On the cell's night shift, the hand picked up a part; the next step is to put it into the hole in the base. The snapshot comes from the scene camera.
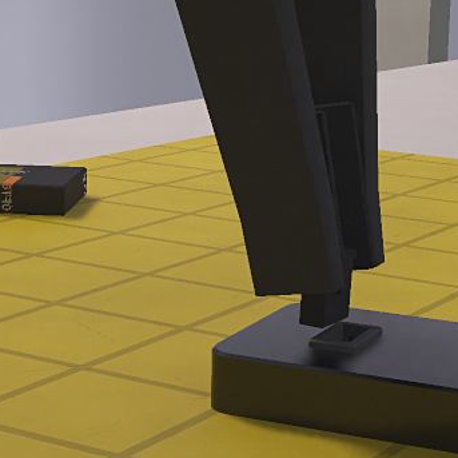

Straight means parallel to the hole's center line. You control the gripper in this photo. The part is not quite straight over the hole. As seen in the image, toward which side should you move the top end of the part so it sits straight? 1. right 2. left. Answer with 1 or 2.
2

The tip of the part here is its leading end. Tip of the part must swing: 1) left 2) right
2

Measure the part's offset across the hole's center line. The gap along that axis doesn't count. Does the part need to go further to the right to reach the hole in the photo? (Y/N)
Y

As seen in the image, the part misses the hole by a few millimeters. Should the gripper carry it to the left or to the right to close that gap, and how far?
To the right, 4.7 mm

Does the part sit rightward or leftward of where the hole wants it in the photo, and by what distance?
Leftward, 4.7 mm
